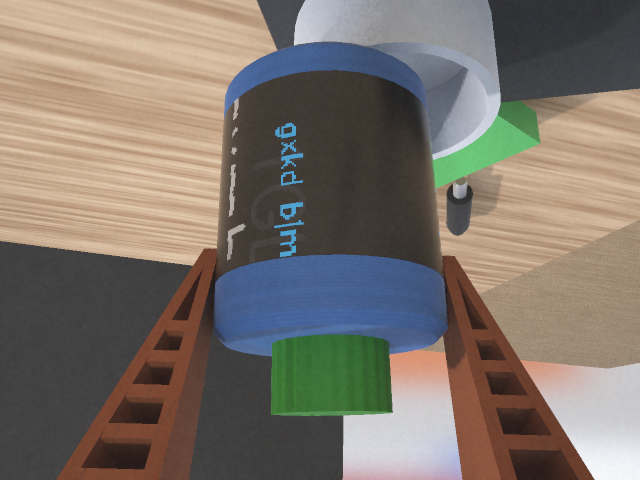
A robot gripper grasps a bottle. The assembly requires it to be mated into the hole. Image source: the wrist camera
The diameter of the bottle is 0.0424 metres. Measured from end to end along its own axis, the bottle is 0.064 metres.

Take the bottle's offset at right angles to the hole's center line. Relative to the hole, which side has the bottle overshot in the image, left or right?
Left
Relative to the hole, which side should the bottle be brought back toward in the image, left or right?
Right
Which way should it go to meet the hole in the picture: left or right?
Right
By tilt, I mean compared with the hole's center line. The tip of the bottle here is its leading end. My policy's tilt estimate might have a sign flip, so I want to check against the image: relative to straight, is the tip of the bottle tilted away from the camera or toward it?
The tip is tilted toward the camera.
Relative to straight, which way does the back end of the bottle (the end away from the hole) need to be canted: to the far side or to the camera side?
Camera side
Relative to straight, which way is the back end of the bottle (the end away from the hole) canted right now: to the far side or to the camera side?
Far side
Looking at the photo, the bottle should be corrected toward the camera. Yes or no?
No
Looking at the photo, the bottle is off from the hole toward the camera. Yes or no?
Yes
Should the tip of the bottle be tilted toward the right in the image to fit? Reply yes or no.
yes
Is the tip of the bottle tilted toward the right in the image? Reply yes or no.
no
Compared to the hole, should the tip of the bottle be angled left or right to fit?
Right.
